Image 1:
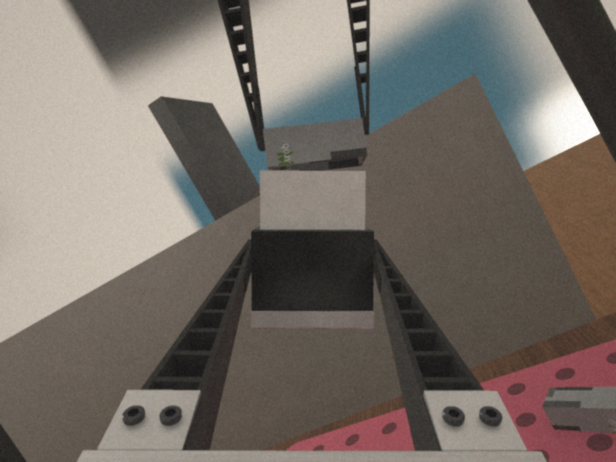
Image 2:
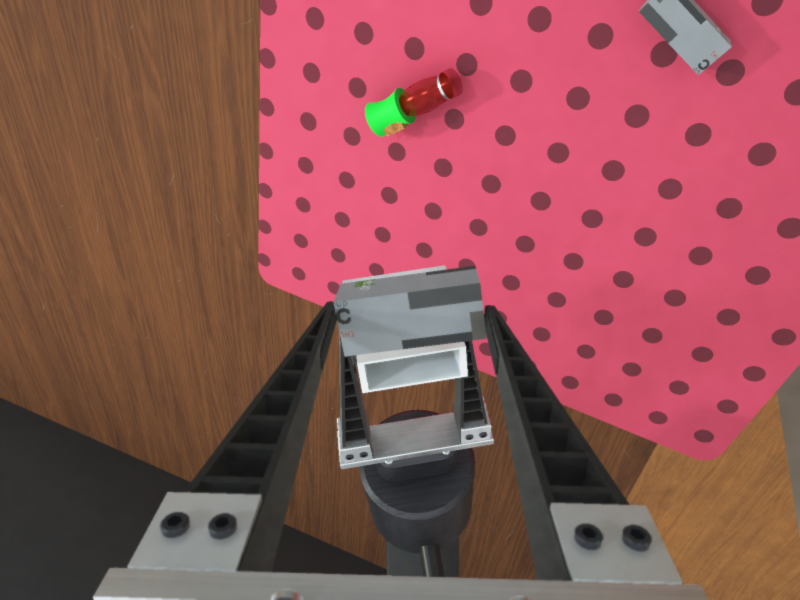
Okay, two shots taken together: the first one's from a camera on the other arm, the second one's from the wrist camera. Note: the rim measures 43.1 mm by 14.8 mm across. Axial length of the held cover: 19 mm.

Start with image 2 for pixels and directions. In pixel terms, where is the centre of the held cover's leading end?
[411, 300]

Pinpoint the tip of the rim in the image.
[413, 370]

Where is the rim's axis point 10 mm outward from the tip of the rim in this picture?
[417, 385]

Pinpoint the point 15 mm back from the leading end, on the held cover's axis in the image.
[410, 316]

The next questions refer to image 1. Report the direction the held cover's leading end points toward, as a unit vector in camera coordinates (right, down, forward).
[0.13, 0.99, -0.11]

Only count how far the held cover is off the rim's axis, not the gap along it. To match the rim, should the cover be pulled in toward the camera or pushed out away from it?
Pulled in

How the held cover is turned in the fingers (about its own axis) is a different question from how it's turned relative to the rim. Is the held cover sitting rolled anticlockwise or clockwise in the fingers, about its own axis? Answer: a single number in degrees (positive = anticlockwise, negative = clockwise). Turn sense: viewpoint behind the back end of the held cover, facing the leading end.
9.7

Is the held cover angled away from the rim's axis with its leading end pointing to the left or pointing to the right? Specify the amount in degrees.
Right, 7.4°

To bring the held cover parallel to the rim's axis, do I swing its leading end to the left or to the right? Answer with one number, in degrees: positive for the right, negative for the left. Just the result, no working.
-7.4

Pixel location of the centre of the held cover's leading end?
[316, 166]

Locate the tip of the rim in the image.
[312, 171]

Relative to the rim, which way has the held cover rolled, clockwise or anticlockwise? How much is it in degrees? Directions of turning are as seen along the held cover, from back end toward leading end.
Anticlockwise, 2.1°

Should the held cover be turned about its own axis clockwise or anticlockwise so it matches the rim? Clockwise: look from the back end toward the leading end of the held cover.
Clockwise

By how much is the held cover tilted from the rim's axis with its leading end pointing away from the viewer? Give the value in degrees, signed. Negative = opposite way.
-10.0

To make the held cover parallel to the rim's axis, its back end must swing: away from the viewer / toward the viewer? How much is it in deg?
Toward, 10.0°

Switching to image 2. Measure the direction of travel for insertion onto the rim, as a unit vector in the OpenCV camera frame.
[-0.12, -0.49, 0.86]

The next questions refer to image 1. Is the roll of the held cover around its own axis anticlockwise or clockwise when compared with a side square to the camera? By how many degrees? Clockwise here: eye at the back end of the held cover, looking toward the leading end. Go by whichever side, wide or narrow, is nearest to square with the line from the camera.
Anticlockwise, 3.8°

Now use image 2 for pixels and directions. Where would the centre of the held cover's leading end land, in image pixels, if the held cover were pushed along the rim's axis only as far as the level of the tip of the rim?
[409, 294]

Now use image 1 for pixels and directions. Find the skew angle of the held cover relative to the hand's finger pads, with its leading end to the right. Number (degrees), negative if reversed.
0.5

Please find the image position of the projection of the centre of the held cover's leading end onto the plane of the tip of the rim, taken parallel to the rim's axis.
[316, 176]

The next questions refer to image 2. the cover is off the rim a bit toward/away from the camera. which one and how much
toward, 34.3 mm
